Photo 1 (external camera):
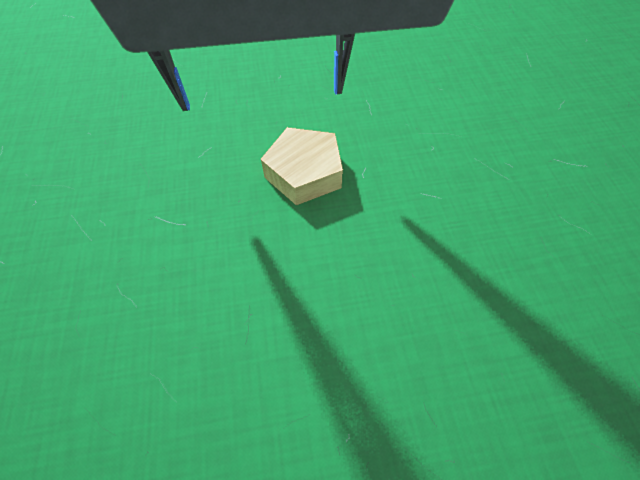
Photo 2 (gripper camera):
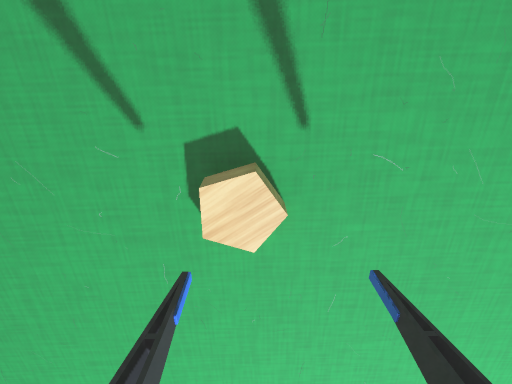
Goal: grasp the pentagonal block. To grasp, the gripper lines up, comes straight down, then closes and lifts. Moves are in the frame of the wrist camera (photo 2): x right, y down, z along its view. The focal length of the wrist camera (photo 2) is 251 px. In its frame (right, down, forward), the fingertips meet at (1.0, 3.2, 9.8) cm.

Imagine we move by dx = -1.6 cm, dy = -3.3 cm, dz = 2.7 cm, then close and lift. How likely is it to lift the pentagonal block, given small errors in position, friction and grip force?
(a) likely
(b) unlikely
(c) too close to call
a

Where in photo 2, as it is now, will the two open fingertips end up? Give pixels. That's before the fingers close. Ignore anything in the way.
(173, 189) and (313, 189)

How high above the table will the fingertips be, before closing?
0.4 cm

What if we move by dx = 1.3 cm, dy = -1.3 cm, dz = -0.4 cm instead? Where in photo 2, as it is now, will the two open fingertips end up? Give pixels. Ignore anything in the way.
(224, 244) and (409, 242)

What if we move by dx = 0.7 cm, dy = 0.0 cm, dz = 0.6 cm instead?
(213, 270) and (379, 269)

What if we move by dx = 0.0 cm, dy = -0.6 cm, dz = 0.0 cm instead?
(191, 259) and (369, 258)
